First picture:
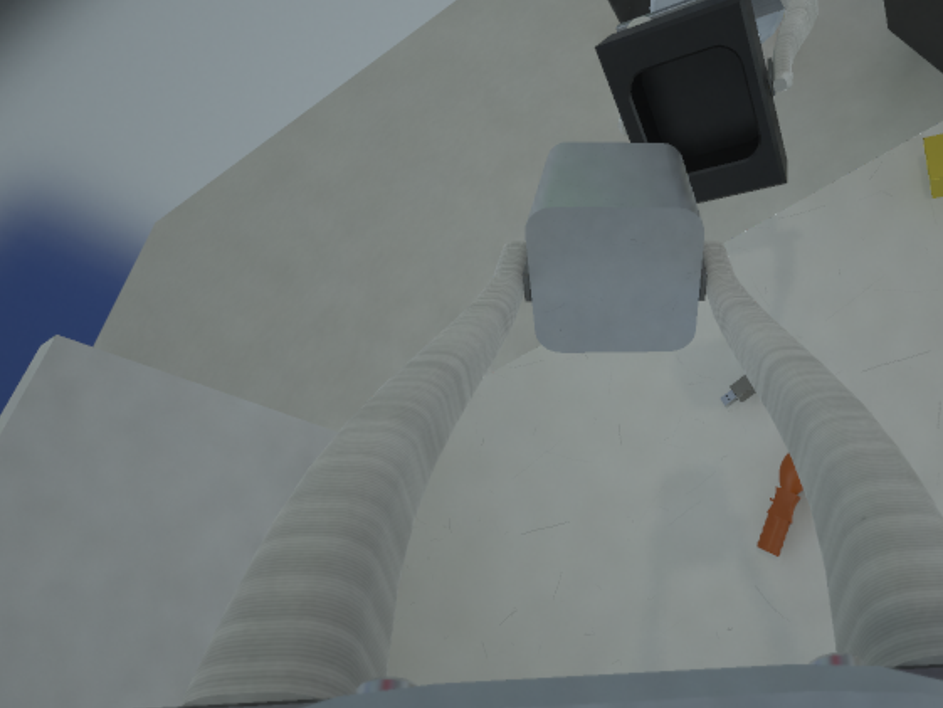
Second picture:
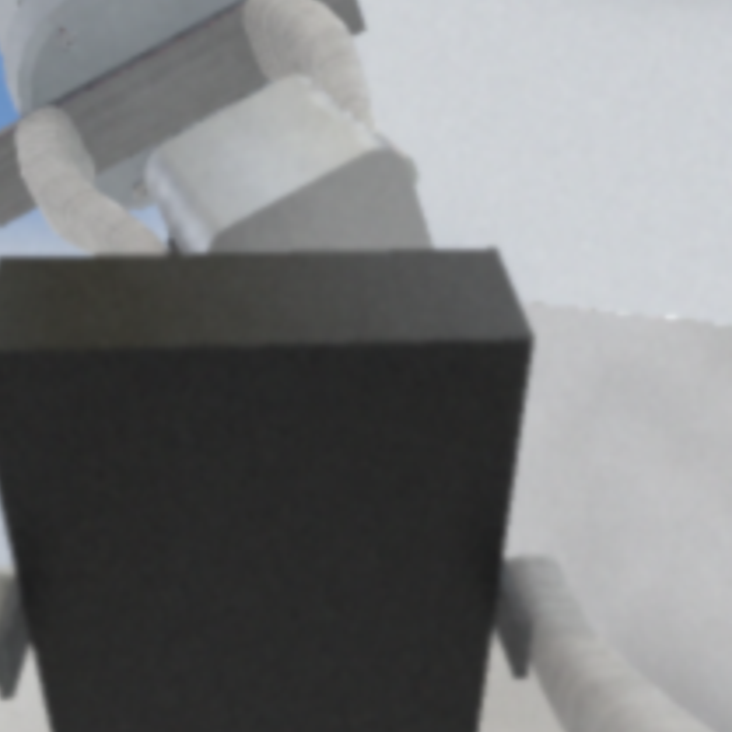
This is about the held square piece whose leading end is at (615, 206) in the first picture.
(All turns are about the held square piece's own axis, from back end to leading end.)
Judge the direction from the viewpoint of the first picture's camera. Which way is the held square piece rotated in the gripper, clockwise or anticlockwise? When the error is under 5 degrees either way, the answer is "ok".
ok
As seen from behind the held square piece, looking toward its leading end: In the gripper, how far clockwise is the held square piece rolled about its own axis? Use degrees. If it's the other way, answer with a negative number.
0
